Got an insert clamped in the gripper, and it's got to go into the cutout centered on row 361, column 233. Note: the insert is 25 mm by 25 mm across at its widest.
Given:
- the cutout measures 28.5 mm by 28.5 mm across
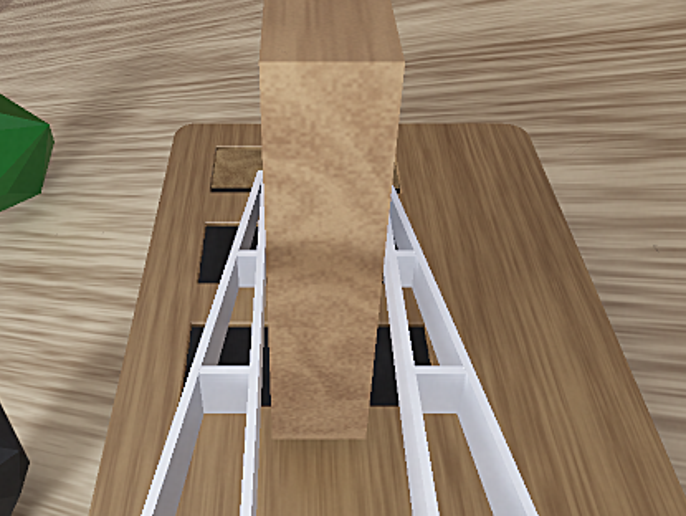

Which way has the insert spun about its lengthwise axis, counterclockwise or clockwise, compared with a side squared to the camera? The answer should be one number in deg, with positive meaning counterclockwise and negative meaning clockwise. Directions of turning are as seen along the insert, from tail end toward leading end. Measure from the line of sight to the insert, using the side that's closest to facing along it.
+3
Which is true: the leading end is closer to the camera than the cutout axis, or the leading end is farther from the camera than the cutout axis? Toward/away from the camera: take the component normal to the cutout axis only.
Closer
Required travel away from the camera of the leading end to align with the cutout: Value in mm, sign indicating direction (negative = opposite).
+15
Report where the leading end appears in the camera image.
(317, 397)
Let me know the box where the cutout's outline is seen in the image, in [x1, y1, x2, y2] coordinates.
[179, 322, 281, 405]
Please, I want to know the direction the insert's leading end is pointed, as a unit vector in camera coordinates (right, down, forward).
[0.00, 0.81, 0.59]
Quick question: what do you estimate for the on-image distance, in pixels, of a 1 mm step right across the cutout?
3.3
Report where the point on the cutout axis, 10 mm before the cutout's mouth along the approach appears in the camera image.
(231, 340)
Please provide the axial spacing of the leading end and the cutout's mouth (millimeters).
3
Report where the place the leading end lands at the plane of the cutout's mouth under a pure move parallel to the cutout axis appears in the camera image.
(317, 403)
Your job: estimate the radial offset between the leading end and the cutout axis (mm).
28
